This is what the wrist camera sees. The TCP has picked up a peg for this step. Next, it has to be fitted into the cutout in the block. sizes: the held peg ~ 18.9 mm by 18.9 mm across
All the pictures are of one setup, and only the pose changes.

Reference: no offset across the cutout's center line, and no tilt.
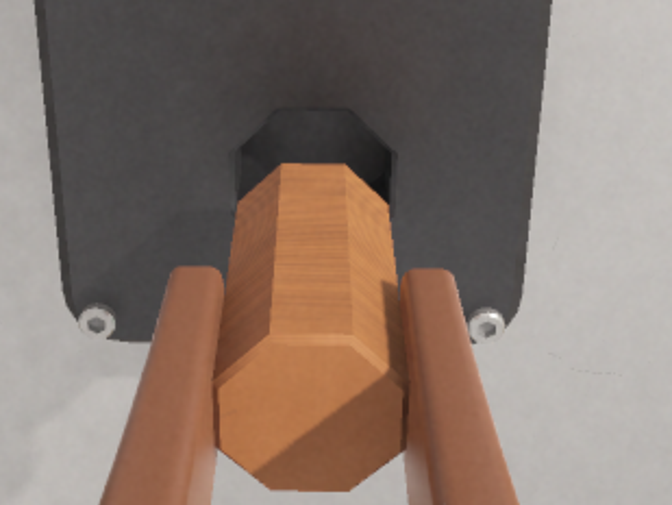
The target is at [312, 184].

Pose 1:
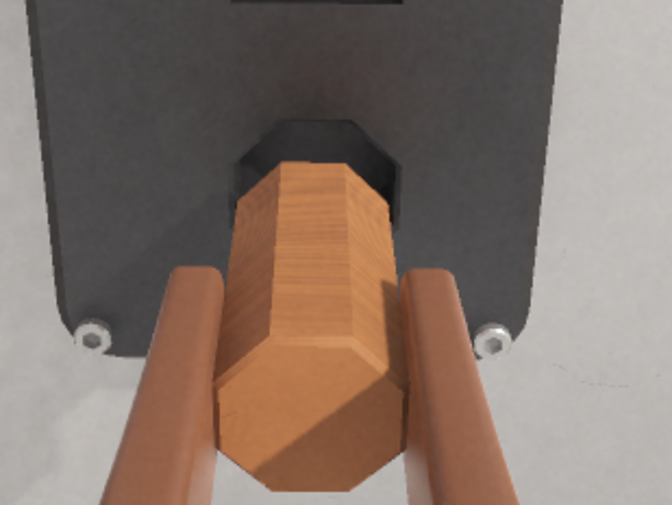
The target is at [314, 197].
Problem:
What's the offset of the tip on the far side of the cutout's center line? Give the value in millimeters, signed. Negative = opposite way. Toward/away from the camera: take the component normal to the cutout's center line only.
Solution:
0.1
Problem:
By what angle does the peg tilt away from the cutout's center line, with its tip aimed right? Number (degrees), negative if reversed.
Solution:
0
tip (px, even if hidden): [312, 226]
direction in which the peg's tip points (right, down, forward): [0.01, -0.40, 0.92]
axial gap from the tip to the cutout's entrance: 7.4 mm

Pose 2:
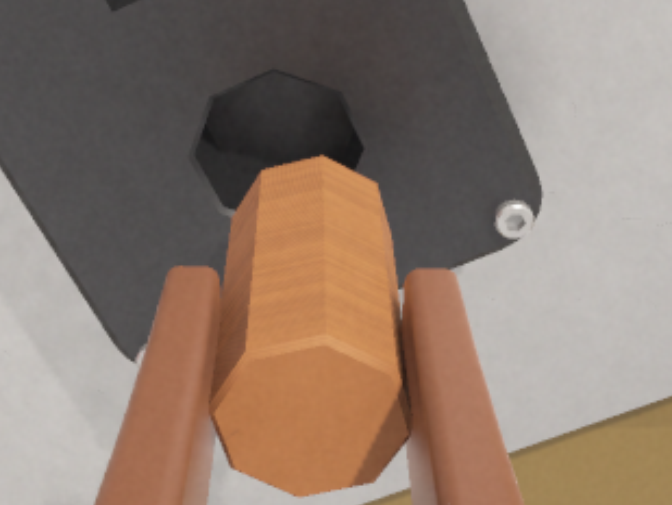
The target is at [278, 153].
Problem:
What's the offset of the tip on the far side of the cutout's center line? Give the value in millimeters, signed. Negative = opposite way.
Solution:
4.0
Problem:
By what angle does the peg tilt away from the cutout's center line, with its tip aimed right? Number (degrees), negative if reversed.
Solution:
0
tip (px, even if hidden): [311, 223]
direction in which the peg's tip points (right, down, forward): [0.01, -0.42, 0.91]
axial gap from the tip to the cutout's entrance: 11.7 mm

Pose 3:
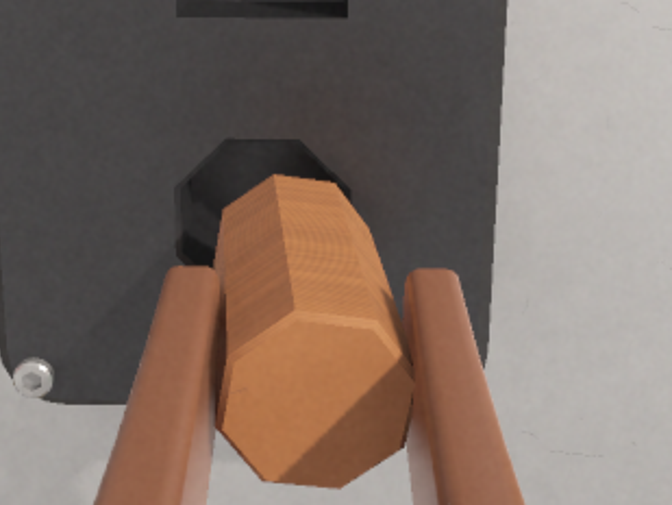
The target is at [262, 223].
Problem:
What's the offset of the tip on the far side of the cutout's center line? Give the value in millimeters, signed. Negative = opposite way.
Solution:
1.2
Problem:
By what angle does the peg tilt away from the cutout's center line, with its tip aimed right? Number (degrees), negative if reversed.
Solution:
-6
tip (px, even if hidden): [291, 244]
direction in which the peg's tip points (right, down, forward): [-0.08, -0.29, 0.95]
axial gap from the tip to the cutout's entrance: 3.5 mm

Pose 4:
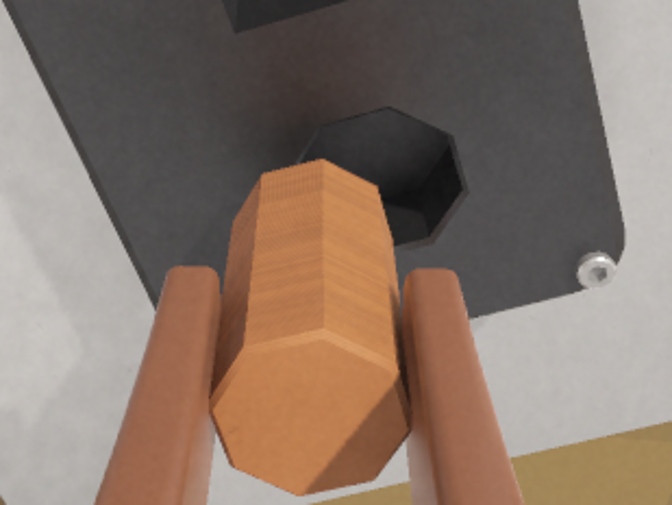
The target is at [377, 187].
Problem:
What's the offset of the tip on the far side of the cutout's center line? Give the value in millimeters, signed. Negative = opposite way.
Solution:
0.1
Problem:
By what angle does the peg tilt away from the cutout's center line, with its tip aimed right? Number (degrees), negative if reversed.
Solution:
1
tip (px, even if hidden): [312, 227]
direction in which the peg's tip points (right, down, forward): [0.01, -0.39, 0.92]
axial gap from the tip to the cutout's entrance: 7.8 mm

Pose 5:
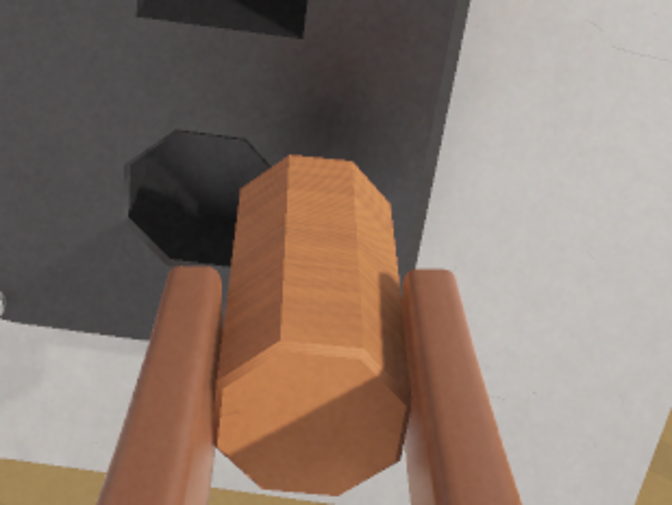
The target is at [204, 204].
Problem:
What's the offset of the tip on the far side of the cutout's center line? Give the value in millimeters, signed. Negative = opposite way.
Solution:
-8.3
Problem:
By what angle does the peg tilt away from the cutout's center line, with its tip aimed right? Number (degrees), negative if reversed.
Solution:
-3
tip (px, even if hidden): [312, 219]
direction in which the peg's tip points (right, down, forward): [0.01, -0.44, 0.90]
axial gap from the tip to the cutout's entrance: 10.5 mm

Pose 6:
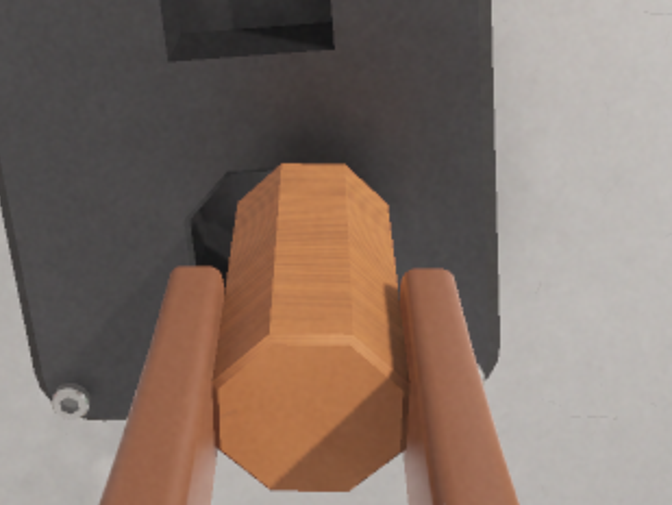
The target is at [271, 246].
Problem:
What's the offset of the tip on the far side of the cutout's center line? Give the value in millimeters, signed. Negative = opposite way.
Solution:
-6.8
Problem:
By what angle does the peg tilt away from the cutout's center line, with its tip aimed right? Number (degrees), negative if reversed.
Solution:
-1
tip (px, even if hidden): [312, 227]
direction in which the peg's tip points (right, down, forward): [0.01, -0.39, 0.92]
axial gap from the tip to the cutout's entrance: 7.0 mm

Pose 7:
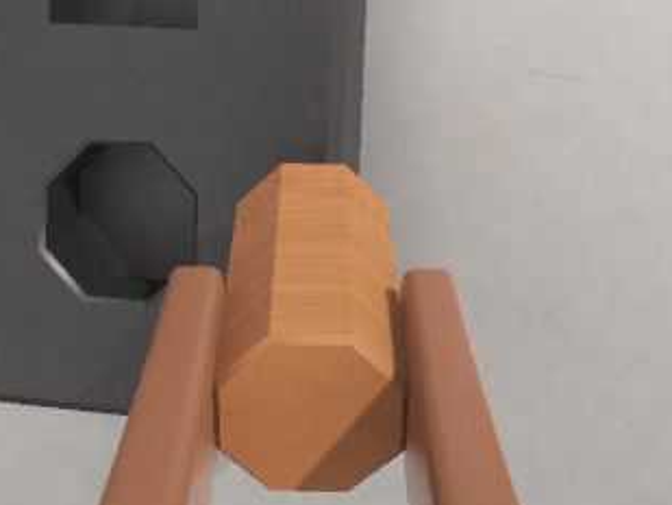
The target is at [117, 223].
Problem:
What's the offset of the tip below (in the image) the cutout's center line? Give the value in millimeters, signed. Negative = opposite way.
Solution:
-1.6
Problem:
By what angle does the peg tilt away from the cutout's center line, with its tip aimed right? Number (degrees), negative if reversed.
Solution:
-9
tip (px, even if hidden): [312, 227]
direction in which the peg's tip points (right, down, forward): [0.01, -0.39, 0.92]
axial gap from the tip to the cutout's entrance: 6.3 mm
